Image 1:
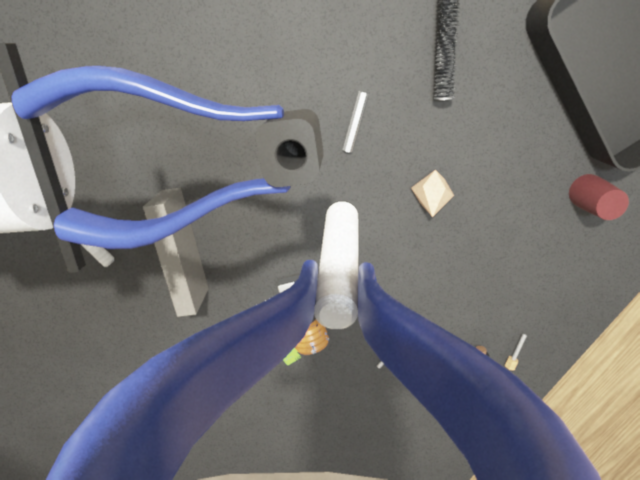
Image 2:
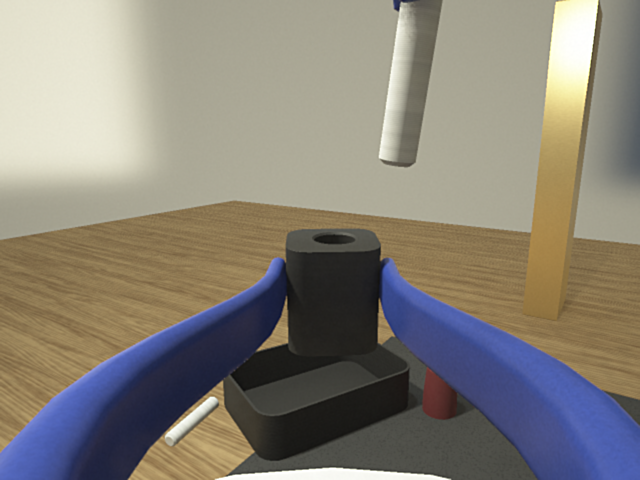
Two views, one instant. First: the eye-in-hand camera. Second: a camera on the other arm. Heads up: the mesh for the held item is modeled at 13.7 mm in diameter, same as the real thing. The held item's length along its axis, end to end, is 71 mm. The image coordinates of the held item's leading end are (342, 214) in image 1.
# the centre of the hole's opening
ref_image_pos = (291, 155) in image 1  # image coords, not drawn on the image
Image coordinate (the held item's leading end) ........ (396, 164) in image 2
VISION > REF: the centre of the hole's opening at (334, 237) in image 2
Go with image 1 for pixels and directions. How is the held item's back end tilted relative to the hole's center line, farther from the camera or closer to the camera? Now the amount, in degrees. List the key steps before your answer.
Leading end at (342, 214)
50 mm back along its center line: (338, 278)
If it were straight, that would be at (339, 264)
The difference has a component of 14.2 px farther from the camera
At about 2.62 px/mm, that's 14.2 / 2.62 = 5.4 mm
Its back end leans asin(5.4 / 50) = 6° that way, so its leading end points closer to the camera
Answer: 6° farther

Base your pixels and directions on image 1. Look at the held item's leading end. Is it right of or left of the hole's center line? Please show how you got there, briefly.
Leading end at (342, 214), hole at (291, 155)
Gap along the axis ≈ 21.7 mm
Pushed straight in, it lands at (343, 199)
Its miss has a component of 61.5 px right
Scale that way ≈ 2.1 px/mm
Offset = 61.5 / 2.1 = 29.3 mm
Answer: right

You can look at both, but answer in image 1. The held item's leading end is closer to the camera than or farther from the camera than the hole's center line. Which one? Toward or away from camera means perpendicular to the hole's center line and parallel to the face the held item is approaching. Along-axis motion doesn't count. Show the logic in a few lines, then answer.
Image 1: leading end at (342, 214), hole at (291, 155)
Image 2: leading end at (396, 164), hole at (334, 237)
Let g be the gap along the axis, d the offset away from image 1's camera, and s the offset to the right in image 1
s ≈ 29.3 mm
In image 1 it looks 10.9 mm out along the axis: 0.25 g + 0.93 d - 0.26 s = 10.9
In image 2 it looks 27.3 mm out along the axis: 0.96 g - 0.09 d + 0.26 s = 27.3
Solving: g = 21.8 mm, d = 14.0 mm
Answer: farther
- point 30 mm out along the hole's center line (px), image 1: (282, 171)
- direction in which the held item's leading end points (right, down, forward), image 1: [0.05, -0.50, 0.87]
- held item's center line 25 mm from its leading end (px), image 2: (407, 94)
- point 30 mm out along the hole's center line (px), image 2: (335, 147)
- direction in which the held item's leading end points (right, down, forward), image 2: [-0.11, 0.95, 0.30]
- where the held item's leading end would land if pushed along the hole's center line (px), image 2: (394, 221)

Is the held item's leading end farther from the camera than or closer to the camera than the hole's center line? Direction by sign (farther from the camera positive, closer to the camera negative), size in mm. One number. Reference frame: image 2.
24.6

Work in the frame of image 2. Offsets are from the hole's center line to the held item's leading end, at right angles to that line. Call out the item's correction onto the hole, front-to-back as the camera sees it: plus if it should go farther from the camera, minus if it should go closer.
-24.6 mm

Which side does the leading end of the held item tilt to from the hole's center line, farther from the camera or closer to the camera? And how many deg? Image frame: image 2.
0°
